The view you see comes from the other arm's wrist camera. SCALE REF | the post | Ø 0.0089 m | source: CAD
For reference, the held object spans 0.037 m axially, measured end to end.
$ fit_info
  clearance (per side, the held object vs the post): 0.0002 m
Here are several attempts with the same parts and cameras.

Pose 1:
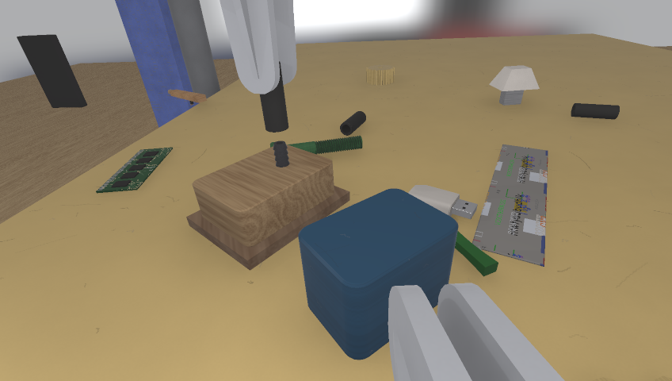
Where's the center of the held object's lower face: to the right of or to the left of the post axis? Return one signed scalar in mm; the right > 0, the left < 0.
0.0
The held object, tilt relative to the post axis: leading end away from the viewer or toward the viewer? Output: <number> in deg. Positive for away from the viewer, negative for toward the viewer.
0
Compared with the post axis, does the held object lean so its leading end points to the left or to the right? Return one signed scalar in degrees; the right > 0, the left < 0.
0
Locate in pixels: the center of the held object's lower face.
[277, 128]
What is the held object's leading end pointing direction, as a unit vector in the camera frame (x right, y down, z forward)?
[0.05, 0.86, 0.51]

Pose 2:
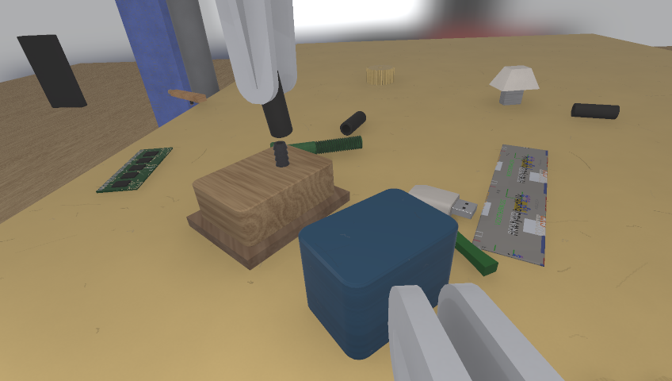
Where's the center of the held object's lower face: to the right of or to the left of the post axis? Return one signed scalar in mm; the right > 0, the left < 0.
2.4
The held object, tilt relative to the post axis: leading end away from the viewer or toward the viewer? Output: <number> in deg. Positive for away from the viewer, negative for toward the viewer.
12
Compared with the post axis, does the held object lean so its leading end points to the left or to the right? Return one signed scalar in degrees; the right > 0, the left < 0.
6
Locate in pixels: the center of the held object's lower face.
[281, 131]
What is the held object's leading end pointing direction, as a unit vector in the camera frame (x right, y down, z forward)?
[0.11, 0.71, 0.69]

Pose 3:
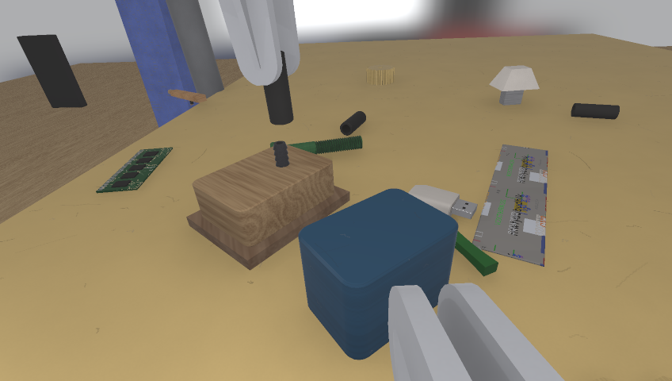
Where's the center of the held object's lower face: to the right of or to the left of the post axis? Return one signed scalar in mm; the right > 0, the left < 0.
3.4
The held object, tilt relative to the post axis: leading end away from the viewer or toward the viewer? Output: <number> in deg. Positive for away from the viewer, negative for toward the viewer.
6
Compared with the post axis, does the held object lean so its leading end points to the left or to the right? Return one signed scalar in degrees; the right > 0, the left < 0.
1
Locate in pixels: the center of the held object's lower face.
[281, 120]
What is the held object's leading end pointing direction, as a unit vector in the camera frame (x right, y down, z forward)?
[0.05, 0.80, 0.60]
